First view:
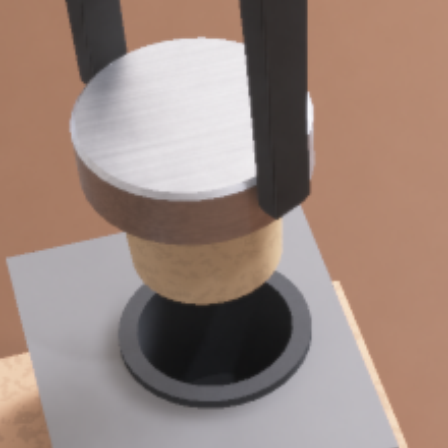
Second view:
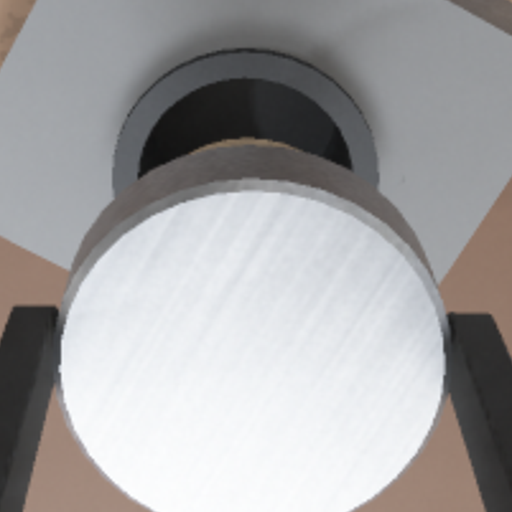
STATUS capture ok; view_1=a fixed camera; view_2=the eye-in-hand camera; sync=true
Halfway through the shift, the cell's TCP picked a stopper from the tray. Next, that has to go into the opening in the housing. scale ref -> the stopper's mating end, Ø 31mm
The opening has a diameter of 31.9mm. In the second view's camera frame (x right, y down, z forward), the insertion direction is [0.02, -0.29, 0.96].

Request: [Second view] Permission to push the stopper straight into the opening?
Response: Yes. It's lined up and straight, so push it straight in.

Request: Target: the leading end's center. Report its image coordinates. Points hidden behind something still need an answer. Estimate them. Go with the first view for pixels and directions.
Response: (207, 248)

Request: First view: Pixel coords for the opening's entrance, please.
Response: (214, 326)

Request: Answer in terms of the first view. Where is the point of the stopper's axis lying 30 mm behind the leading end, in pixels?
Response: (193, 131)

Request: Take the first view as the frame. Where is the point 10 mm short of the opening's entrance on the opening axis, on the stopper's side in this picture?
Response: (211, 293)

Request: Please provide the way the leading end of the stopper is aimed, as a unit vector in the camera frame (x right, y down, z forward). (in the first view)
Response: [0.01, 0.62, 0.78]

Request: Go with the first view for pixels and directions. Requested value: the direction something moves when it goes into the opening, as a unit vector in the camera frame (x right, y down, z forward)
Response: [0.01, 0.62, 0.78]

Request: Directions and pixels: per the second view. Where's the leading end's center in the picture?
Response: (247, 242)

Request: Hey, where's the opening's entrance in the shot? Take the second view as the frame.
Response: (245, 180)

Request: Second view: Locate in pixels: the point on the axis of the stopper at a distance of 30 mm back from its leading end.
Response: (251, 349)

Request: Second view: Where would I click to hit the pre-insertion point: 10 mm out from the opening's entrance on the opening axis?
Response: (246, 205)

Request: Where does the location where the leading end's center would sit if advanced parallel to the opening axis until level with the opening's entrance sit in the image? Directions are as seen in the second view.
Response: (245, 182)

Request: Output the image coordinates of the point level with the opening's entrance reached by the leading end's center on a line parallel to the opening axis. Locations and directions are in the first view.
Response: (216, 325)
